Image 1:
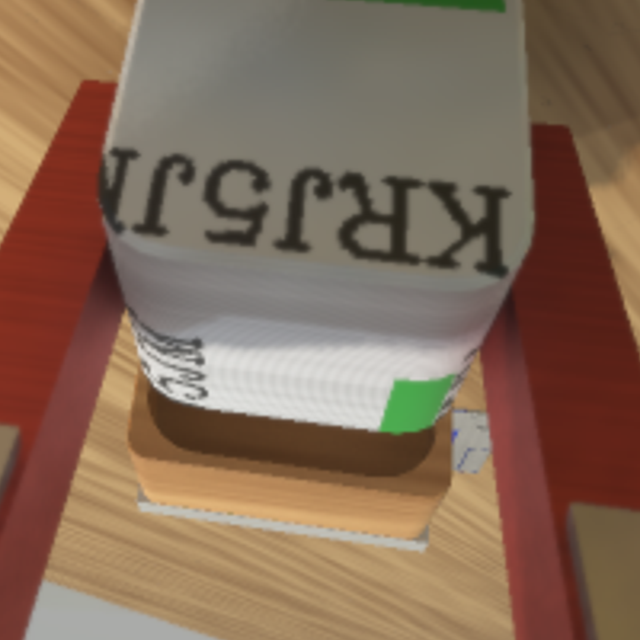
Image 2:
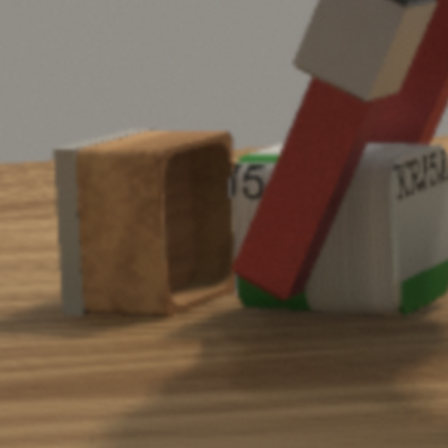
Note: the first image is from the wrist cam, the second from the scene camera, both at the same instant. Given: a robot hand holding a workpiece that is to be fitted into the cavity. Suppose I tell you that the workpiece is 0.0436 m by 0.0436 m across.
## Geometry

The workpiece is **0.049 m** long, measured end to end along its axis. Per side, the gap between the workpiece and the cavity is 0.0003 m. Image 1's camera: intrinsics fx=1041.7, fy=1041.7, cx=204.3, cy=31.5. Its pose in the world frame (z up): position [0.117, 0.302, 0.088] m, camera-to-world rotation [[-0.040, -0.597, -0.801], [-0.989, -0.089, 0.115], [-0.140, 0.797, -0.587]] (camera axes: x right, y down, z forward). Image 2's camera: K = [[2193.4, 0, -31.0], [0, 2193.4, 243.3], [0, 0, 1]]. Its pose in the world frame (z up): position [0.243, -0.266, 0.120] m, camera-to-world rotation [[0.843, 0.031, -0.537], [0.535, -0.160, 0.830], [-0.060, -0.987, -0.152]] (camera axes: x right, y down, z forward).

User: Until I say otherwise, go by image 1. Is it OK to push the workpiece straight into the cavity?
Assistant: Yes. It's lined up and straight, so slide it straight in.
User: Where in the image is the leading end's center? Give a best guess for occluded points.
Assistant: (304, 268)
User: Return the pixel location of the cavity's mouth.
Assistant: (298, 321)
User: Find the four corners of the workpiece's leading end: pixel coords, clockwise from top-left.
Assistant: (183, 130), (451, 157), (451, 435), (137, 394)
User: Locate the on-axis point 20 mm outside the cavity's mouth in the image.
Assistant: (302, 269)
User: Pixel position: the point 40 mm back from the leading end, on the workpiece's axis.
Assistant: (317, 122)
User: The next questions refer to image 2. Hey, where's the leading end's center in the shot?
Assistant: (264, 224)
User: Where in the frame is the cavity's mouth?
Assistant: (200, 222)
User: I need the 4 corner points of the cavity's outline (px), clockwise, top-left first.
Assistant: (162, 156), (230, 138), (236, 283), (169, 310)
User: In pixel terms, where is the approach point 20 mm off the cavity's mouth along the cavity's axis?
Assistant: (263, 224)
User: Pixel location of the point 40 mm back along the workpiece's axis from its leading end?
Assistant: (396, 227)
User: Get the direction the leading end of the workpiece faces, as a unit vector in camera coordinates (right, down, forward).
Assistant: [-0.84, -0.03, 0.54]
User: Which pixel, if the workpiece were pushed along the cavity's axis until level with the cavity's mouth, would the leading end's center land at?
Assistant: (200, 222)
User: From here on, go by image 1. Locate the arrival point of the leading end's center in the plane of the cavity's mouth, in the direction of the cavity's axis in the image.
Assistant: (299, 321)
